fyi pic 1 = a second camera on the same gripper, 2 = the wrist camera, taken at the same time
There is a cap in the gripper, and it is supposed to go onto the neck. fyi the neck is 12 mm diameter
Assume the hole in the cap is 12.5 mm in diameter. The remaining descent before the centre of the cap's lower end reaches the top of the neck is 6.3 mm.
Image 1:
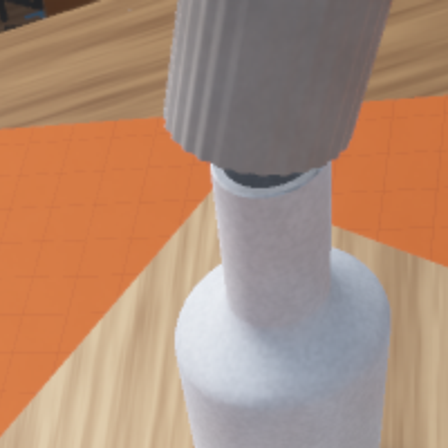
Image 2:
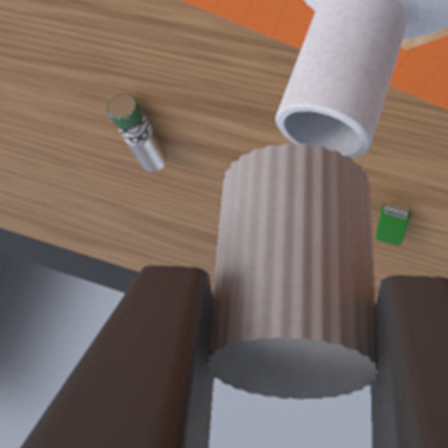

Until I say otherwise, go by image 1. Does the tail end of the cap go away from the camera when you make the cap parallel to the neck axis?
No
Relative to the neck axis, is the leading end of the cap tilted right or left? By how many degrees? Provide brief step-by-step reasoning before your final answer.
Leading end at [257, 121]
10 mm back along its center line: [281, 6]
If it were straight, that would be at [250, 20]
The difference has a component of 32.3 px right
At about 12.28 px/mm, that's 32.3 / 12.28 = 2.6 mm
Its tail end leans asin(2.6 / 10) = 15° that way, so its leading end points left
Answer: 15 degrees left
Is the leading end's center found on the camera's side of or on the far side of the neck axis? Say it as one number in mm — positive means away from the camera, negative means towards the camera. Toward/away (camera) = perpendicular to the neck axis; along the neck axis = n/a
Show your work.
Image 1: leading end at [257, 121], neck at [270, 151]
Image 2: leading end at [296, 186], neck at [322, 133]
Let g be the gap along the axis, d the offset away from image 1's camera, and s the offset to the right in image 1
s ≈ -1.0 mm
In image 1 it looks 2.7 mm out along the axis: 0.75 g + 0.66 d = 2.7
In image 2 it looks 7.1 mm out along the axis: 0.88 g - 0.47 d - 0.02 s = 7.1
Solving: g = 6.4 mm, d = -3.1 mm
Answer: -3.1
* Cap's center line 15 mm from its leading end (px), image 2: [293, 300]
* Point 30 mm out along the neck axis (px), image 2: [239, 374]
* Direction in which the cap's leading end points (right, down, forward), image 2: [0.07, -0.79, 0.62]
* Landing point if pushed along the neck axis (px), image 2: [311, 142]
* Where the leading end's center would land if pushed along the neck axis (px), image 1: [260, 176]
